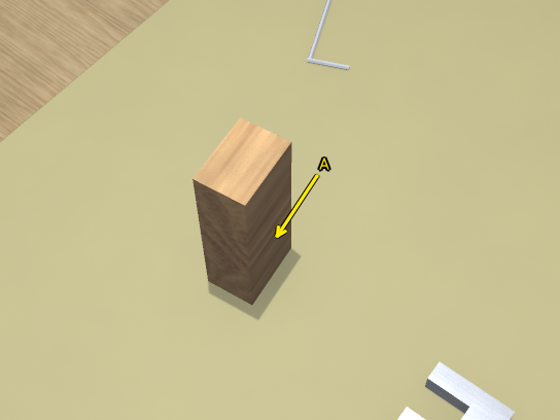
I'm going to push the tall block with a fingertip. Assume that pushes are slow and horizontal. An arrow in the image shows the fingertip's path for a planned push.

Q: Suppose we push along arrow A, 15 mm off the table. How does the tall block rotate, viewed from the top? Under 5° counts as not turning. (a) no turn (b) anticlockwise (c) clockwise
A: c
